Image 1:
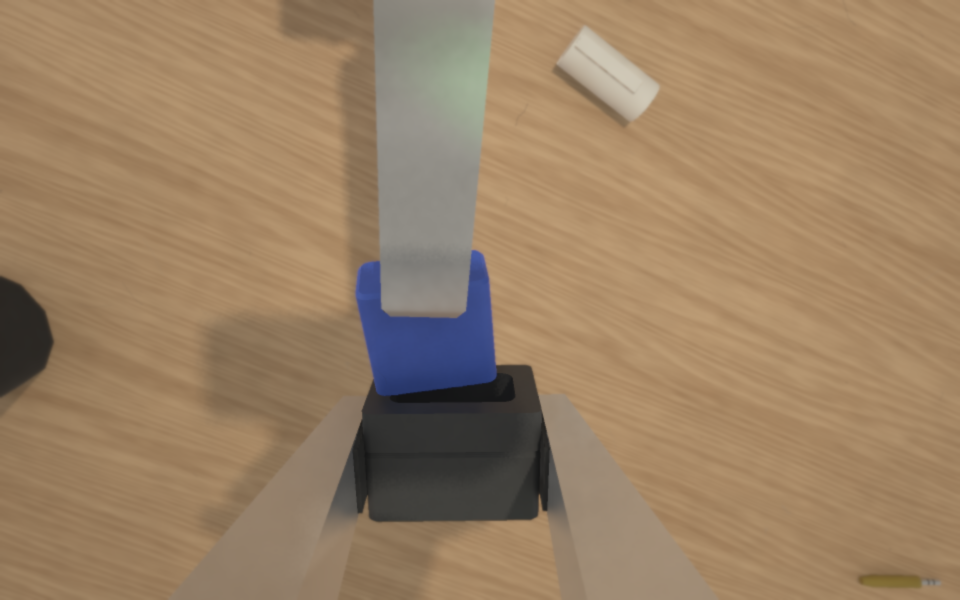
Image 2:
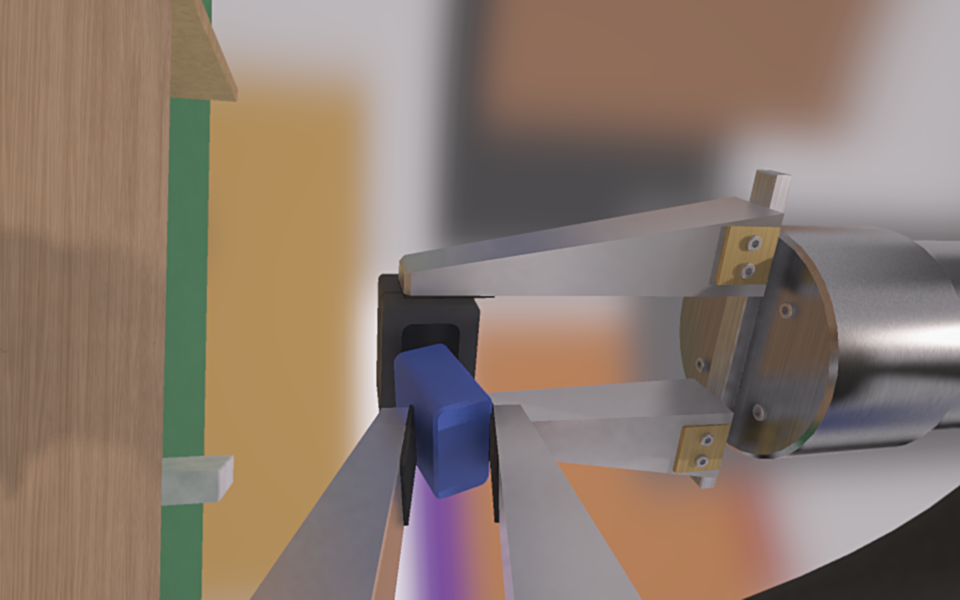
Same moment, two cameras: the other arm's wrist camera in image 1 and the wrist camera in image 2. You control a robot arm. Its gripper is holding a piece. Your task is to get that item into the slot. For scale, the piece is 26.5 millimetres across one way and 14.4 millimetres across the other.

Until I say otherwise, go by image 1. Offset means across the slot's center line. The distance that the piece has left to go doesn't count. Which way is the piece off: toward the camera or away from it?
Away from the camera, 2.6 mm.
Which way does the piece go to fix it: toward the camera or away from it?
Toward the camera, 2.6 mm.
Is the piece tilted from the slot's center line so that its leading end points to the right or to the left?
Right
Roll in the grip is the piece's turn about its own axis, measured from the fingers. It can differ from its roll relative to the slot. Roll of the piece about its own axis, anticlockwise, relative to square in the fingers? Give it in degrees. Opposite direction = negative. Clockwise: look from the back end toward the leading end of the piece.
-2
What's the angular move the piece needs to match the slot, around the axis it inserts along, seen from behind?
5 degrees clockwise
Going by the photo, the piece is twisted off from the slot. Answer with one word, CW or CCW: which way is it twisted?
CCW
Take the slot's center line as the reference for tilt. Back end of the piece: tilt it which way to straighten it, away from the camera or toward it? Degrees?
Away from the camera, 16°
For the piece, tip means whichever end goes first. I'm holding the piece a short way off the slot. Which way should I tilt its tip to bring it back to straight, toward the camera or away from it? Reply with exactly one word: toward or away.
toward
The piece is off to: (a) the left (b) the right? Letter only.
a
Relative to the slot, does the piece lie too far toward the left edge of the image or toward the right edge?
It lies too far toward the left edge.
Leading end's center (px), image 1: (435, 370)
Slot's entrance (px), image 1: (453, 387)
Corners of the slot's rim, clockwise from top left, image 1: (396, 374), (511, 372), (516, 401), (387, 403)
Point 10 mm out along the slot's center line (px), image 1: (452, 345)
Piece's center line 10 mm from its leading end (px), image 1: (430, 335)
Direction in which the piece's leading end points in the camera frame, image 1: [0.07, 0.84, 0.54]
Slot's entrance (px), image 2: (429, 371)
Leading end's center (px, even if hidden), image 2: (420, 389)
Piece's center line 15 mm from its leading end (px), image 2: (444, 422)
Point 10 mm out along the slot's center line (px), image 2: (434, 389)
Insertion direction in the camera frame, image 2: [-0.20, -0.36, 0.91]
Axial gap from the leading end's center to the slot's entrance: 2.9 mm
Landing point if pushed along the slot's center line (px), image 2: (419, 384)
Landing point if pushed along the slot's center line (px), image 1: (436, 382)
